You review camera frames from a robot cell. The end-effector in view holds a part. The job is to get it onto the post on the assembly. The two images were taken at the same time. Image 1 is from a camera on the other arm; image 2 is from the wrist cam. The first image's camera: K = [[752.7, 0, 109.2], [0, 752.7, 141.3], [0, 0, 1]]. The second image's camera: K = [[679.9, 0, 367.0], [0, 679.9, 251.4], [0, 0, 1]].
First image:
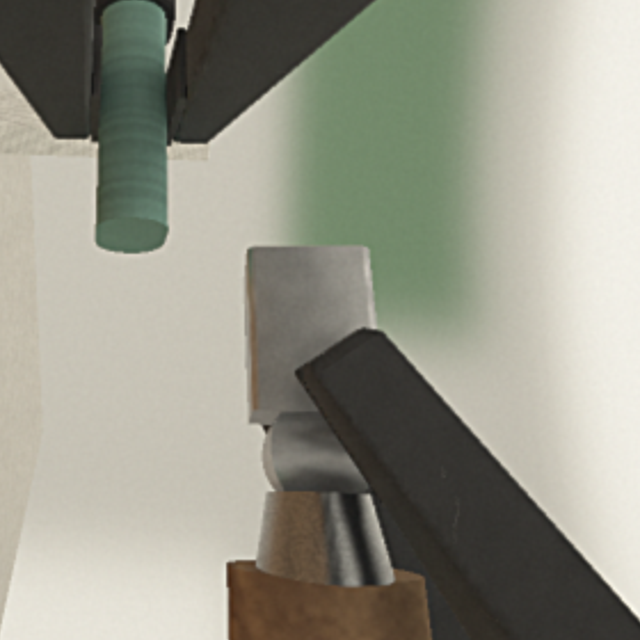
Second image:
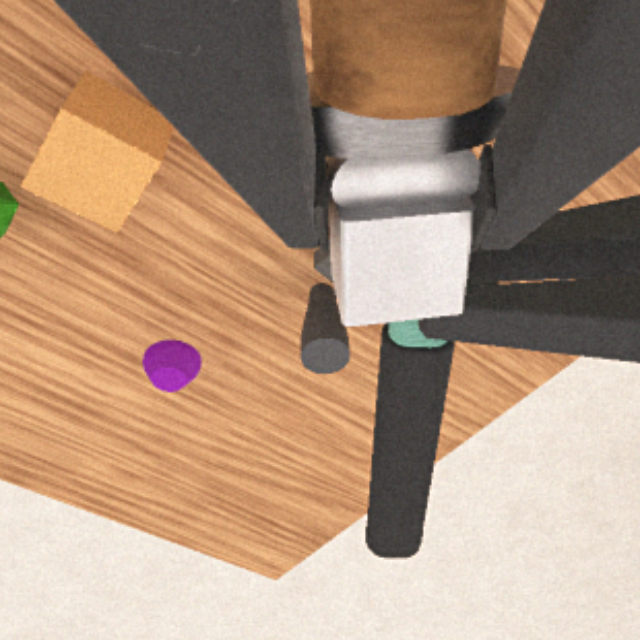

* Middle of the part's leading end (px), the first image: (300, 266)
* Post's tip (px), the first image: (131, 236)
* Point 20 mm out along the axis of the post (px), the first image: (129, 377)
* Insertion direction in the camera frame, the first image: [0.02, -0.89, 0.45]
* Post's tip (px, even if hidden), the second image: (433, 213)
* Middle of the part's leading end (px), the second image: (394, 291)
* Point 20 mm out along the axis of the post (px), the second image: (443, 134)
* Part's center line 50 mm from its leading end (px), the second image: (406, 31)
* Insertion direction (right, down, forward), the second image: [-0.04, 0.79, 0.61]
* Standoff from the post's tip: 0.7 mm
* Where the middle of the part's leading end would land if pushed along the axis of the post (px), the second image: (394, 293)
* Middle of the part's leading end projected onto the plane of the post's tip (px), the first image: (300, 262)
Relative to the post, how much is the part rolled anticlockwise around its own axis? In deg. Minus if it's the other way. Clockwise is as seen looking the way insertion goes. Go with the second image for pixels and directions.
+10
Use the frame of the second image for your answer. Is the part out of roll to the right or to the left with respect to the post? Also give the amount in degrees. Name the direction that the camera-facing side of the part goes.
Right, 10°
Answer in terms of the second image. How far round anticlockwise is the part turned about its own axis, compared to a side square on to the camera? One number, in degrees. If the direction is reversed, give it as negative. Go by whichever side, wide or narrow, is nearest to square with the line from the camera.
+13
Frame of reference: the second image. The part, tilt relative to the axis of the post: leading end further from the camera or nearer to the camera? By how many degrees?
Nearer, 1°
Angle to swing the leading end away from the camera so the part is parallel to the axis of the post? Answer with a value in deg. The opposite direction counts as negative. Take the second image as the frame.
+1
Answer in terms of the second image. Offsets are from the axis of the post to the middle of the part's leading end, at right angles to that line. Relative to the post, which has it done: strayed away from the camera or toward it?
toward
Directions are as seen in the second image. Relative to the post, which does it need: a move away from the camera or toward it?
away
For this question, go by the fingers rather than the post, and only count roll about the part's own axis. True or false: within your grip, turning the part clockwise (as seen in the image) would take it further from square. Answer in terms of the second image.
False
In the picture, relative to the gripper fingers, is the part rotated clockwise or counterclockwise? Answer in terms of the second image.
It's rotated counterclockwise.
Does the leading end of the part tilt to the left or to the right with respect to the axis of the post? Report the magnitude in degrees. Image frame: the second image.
Right, 2°
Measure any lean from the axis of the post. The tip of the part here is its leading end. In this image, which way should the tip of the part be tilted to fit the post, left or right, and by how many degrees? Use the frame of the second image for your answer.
Left, 2 degrees
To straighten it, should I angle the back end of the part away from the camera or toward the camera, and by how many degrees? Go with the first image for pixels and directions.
Toward the camera, 2 degrees
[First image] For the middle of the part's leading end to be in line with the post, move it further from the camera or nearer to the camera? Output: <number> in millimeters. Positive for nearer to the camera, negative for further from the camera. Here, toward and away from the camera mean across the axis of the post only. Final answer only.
+14.5
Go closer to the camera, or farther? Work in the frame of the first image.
Closer.
